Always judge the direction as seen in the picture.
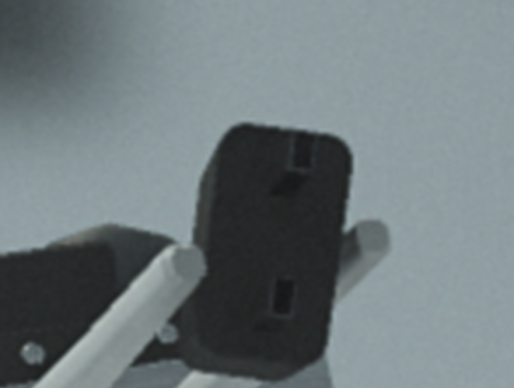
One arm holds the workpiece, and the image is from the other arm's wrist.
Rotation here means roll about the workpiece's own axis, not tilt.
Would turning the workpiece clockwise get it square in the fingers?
no
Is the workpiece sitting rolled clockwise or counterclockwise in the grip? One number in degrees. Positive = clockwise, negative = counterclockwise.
+17
